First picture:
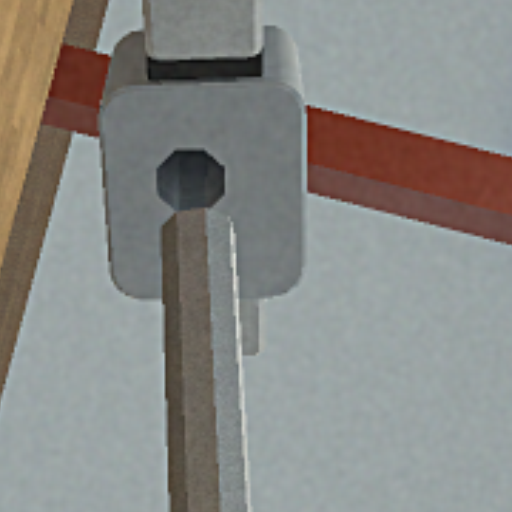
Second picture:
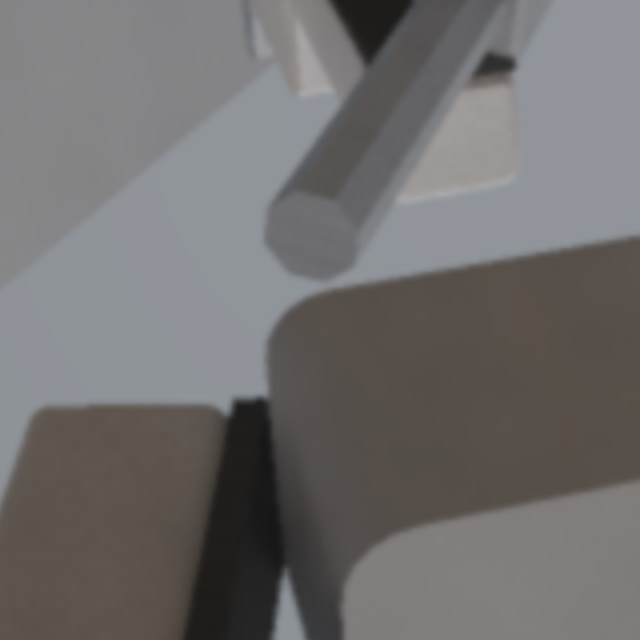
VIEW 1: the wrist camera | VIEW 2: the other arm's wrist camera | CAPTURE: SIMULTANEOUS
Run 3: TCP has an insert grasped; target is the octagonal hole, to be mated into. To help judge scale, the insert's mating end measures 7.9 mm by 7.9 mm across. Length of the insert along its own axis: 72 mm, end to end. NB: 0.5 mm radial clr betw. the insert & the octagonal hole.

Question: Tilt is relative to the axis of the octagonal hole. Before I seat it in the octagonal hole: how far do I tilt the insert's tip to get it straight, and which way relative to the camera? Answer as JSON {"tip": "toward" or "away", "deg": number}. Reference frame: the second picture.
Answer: {"tip": "away", "deg": 11}
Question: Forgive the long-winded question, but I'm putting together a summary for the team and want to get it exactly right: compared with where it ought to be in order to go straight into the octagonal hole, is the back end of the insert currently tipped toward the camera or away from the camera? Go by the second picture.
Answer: Away
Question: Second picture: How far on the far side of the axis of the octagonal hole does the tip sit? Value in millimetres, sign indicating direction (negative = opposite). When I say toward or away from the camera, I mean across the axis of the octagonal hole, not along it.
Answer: 0
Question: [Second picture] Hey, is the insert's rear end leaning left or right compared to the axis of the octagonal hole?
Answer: right
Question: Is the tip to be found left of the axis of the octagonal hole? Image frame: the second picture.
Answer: yes
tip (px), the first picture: [197, 229]
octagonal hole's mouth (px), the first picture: [190, 181]
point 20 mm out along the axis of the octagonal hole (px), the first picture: [187, 245]
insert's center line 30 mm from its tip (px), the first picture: [208, 466]
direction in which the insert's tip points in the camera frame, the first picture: [-0.02, -0.87, 0.50]
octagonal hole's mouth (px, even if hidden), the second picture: [457, 404]
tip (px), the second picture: [310, 237]
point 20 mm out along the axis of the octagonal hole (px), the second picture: [392, 255]
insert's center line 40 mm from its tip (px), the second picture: [444, 36]
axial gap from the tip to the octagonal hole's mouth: 27 mm
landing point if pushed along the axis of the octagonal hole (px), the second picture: [386, 435]
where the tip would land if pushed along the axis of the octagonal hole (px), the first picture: [200, 144]
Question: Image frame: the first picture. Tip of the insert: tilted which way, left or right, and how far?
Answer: 4° to the left
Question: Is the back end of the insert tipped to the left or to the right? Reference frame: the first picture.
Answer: right
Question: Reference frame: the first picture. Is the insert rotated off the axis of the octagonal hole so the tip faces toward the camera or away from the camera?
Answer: toward
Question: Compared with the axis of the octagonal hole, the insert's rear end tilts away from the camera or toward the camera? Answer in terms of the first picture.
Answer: away
